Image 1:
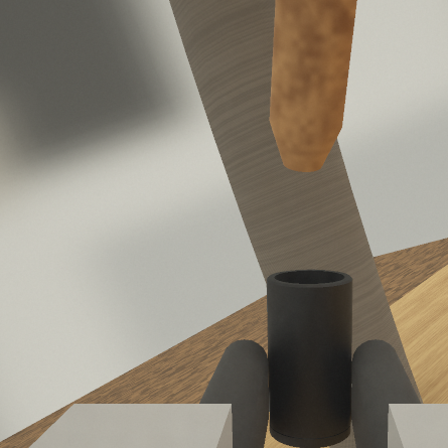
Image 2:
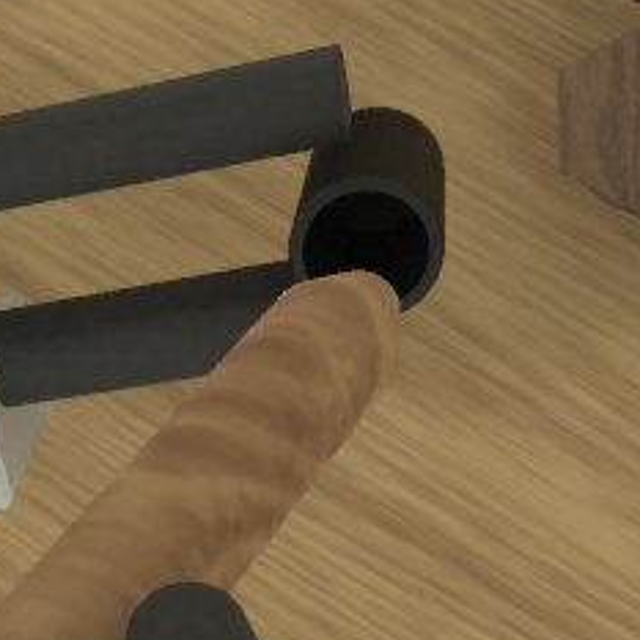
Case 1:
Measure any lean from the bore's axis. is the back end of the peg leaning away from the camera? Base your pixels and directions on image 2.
yes
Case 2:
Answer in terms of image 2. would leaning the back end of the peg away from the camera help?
no
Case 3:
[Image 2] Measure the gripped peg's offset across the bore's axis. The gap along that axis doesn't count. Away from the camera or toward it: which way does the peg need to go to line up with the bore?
away
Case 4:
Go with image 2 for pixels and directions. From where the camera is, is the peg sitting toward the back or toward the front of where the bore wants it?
front
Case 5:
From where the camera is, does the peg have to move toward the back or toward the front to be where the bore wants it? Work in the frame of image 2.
back
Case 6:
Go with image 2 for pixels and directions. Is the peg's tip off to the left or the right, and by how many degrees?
The right, 18°
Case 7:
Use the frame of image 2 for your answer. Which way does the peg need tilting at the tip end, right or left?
Left
